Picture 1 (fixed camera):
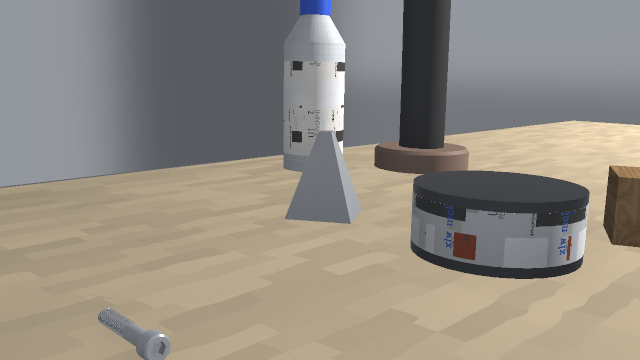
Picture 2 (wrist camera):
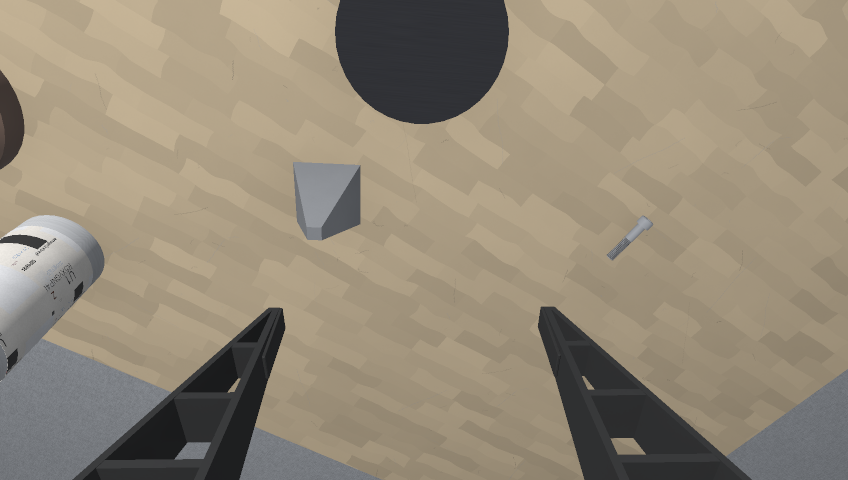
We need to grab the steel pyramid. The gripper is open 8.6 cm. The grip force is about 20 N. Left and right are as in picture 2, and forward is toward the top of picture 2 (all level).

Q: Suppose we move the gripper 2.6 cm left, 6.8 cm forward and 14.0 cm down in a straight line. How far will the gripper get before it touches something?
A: About 14.7 cm
